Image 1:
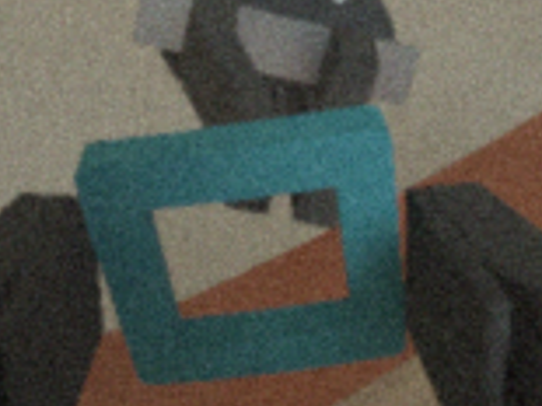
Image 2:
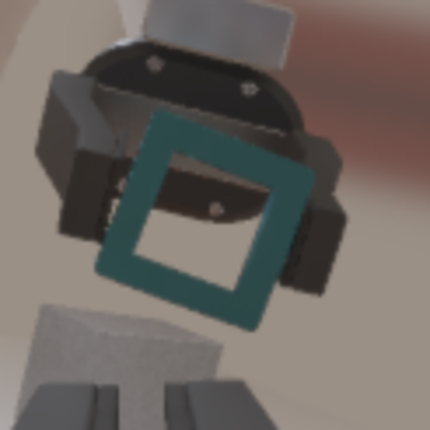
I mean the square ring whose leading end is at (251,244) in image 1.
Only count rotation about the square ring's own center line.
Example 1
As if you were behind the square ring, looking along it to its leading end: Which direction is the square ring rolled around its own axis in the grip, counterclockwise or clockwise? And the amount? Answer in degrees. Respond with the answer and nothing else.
counterclockwise, 7 degrees
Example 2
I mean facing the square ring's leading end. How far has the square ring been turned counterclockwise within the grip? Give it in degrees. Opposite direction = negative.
-7
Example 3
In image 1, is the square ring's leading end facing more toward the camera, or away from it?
away
